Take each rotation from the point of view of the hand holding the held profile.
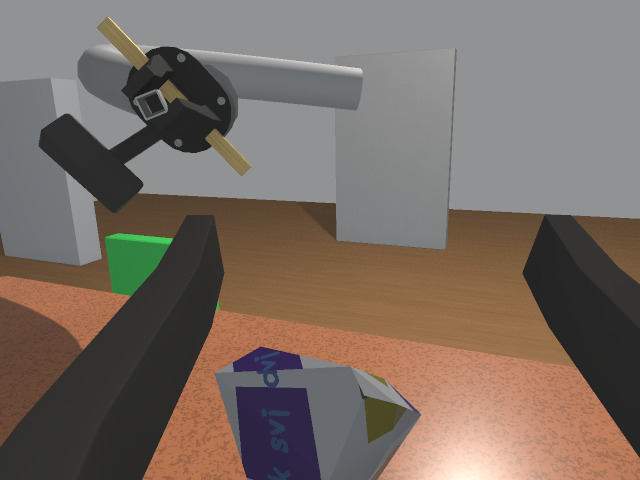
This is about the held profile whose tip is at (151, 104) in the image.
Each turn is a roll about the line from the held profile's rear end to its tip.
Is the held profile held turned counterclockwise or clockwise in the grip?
counterclockwise
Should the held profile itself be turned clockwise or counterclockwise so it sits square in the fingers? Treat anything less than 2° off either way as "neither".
clockwise
